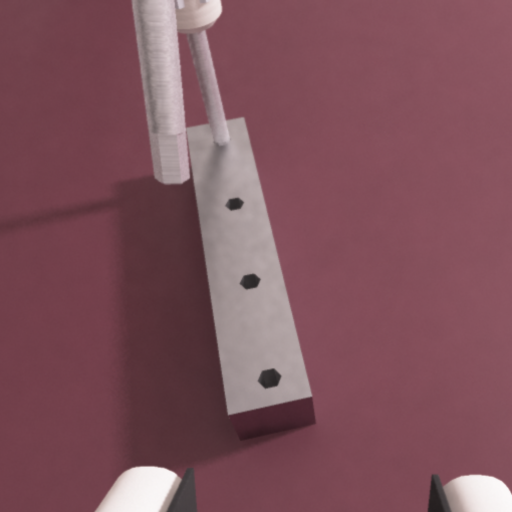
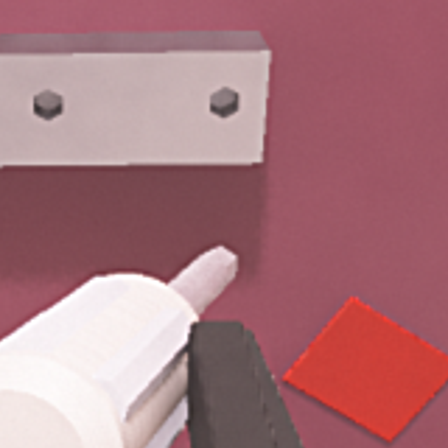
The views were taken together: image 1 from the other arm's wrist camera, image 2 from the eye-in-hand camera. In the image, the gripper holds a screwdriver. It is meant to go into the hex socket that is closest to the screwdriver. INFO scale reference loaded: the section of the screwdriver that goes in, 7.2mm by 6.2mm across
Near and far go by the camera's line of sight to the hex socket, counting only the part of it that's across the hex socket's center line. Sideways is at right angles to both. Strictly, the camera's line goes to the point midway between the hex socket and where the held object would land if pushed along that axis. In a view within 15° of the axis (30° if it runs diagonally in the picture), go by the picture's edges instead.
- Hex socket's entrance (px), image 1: (269, 378)
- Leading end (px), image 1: (172, 179)
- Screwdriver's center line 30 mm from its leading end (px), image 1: (154, 9)
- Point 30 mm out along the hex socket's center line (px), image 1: (254, 324)
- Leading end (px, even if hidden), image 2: (220, 264)
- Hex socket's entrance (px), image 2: (224, 102)
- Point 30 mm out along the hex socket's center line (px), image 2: (240, 142)
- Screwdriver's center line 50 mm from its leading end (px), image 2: (150, 332)
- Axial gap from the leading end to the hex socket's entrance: 74 mm
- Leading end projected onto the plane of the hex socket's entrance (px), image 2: (186, 140)
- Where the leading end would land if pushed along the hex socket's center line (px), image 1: (238, 362)

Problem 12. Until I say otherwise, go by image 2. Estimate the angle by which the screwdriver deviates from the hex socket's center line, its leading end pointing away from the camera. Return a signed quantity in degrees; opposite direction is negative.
17

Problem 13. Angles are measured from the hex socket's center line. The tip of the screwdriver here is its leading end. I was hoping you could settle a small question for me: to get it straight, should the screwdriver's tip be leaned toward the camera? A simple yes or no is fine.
Yes

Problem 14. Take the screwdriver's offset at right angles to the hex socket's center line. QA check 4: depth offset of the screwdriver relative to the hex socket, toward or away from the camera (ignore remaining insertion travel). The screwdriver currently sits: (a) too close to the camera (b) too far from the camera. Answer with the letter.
b

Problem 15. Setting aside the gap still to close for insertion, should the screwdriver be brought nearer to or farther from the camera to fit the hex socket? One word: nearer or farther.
nearer

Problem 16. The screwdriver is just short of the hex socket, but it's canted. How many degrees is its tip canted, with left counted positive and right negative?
-14°

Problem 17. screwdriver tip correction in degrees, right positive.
-14
